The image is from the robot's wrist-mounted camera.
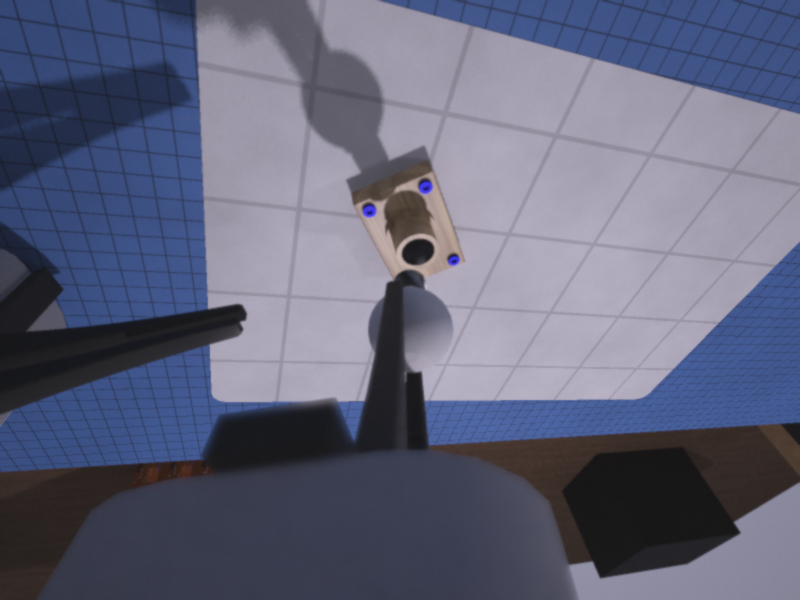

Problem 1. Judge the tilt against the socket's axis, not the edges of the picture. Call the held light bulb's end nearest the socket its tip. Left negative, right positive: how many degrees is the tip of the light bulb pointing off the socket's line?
7°
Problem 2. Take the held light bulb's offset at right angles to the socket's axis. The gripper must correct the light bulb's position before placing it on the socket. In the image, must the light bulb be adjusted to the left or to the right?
To the right
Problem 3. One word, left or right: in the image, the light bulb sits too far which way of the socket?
left
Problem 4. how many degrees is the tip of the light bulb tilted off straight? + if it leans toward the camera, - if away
-12°
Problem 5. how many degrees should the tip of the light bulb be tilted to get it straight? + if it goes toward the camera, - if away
+12°
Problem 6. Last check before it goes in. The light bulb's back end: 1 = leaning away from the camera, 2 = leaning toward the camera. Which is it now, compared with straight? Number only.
2
